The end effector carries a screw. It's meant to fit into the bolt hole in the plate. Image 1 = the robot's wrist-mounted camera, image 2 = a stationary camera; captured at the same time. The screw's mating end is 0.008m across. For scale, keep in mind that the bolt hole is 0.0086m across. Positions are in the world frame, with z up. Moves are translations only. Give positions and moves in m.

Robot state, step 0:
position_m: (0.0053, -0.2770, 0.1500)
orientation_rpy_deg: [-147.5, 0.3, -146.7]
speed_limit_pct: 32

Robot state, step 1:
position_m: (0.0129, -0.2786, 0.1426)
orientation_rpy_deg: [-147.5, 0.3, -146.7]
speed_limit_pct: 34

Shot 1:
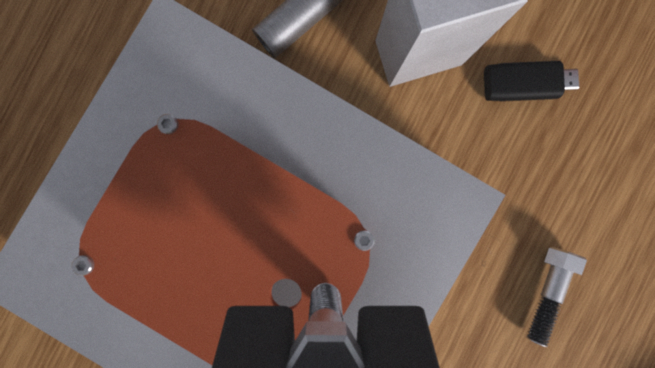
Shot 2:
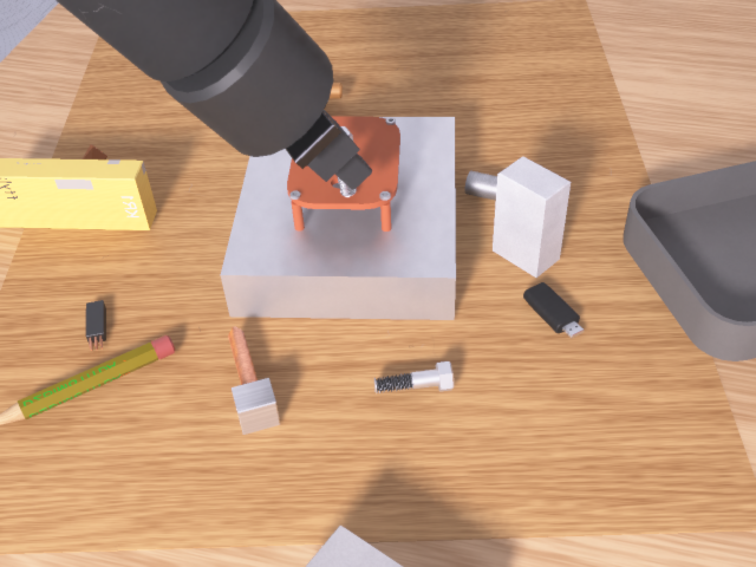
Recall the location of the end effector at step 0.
(0.0053, -0.2770, 0.1500)
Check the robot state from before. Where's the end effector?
(0.0129, -0.2786, 0.1426)
